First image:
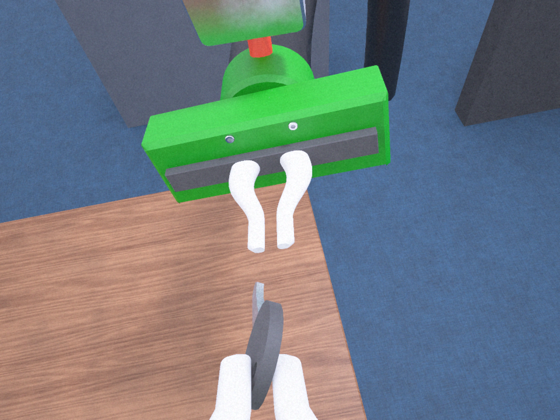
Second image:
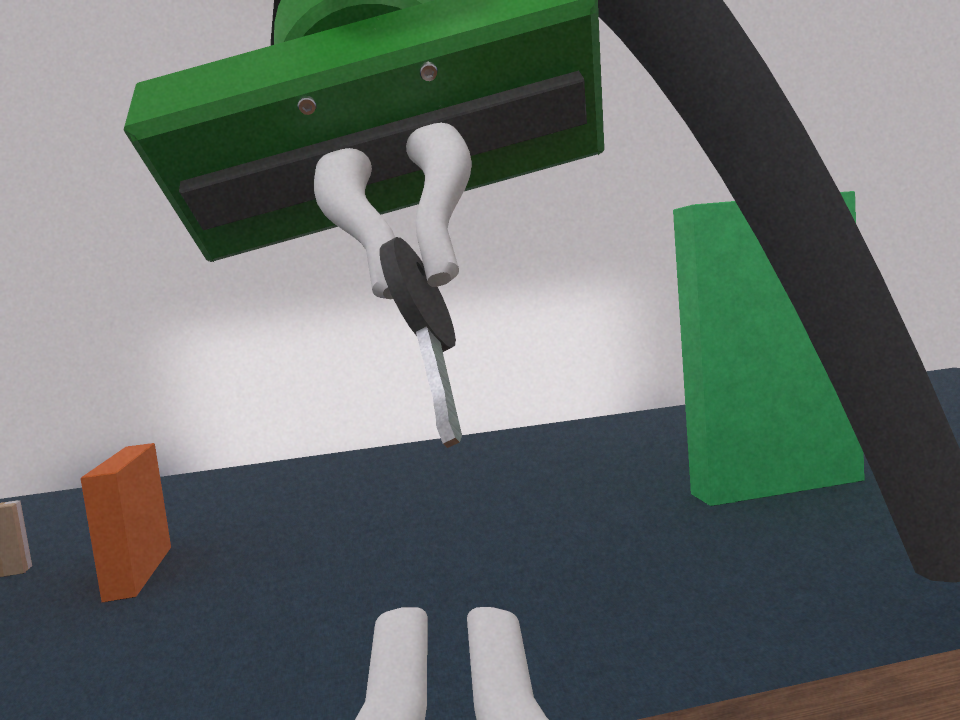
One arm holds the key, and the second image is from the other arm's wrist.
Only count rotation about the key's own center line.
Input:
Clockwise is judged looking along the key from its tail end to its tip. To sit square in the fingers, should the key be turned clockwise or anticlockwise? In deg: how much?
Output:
anticlockwise, 16°
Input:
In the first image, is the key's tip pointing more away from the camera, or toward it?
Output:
away
